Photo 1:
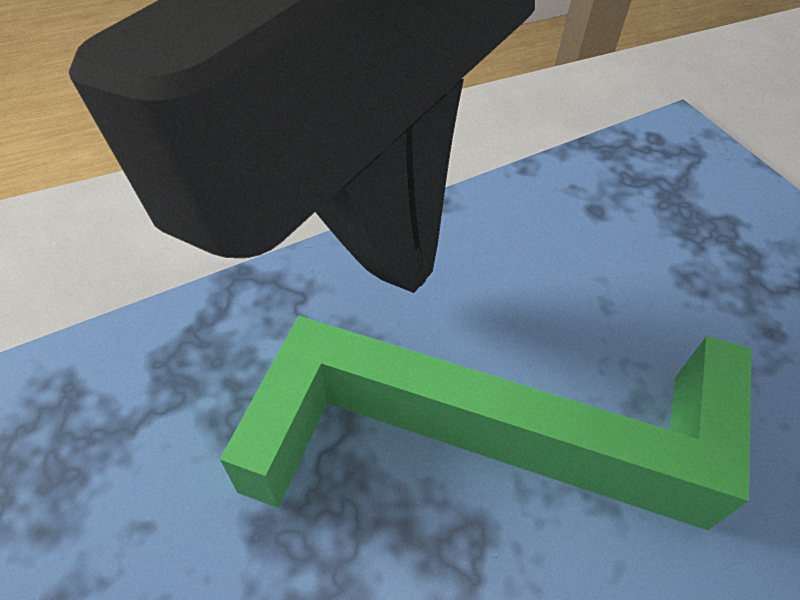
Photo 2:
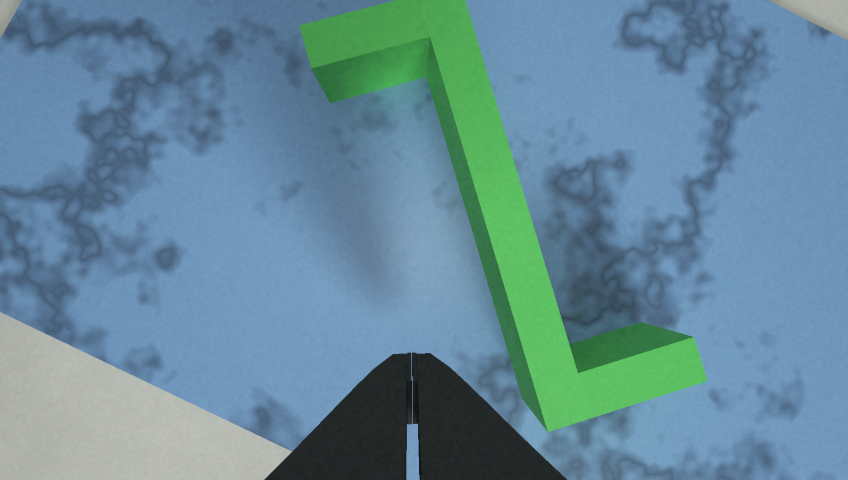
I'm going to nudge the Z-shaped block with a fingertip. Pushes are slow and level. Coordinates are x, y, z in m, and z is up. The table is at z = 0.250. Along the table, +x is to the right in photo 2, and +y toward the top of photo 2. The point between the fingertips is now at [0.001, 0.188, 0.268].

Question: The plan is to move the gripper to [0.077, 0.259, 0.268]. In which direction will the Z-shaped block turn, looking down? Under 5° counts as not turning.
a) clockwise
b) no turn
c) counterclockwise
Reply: c

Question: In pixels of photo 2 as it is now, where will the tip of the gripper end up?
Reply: [608, 182]

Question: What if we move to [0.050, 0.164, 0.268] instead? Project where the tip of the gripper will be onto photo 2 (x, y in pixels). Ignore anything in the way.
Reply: [542, 437]

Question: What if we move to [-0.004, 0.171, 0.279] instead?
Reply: [395, 433]

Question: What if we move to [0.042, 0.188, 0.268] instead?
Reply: [521, 371]
